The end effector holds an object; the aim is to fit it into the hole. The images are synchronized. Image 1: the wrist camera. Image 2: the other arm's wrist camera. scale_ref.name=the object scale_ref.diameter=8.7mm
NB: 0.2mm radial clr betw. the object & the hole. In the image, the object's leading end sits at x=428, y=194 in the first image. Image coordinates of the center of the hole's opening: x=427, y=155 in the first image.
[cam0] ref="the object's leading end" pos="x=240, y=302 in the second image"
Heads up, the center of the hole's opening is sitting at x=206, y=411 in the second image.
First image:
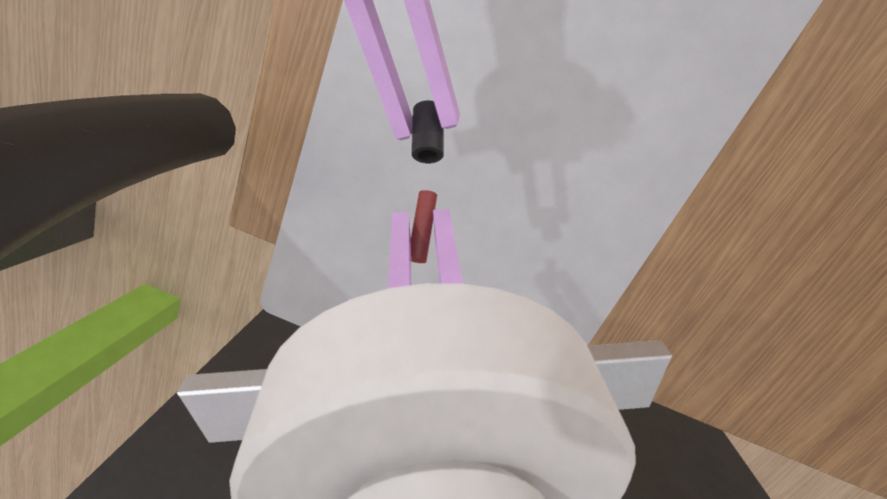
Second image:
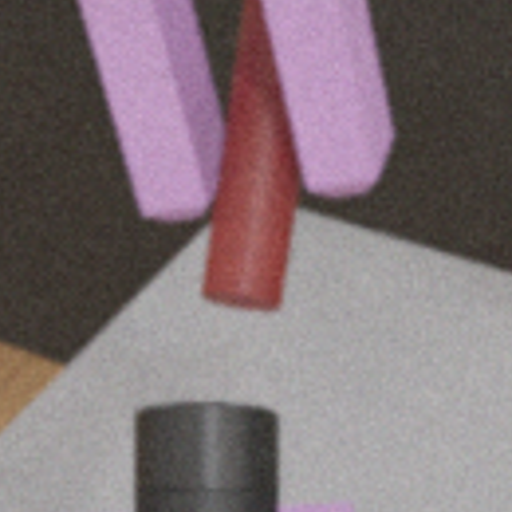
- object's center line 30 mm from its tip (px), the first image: x=417, y=256
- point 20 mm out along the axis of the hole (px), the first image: x=427, y=196
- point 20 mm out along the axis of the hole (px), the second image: x=207, y=210
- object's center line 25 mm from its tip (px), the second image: x=276, y=68
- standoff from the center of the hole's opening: 13.1 mm
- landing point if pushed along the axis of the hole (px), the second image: x=240, y=426
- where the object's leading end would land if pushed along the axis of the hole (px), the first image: x=428, y=168
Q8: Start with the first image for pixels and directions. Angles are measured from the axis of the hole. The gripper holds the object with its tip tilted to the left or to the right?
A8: The tip is tilted to the right.
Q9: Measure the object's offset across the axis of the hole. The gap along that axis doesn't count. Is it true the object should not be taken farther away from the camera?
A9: Yes
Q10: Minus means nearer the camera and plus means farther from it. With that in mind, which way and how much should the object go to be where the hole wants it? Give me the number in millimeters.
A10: -11.5 mm
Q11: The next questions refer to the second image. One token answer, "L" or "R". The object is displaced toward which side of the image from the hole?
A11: R
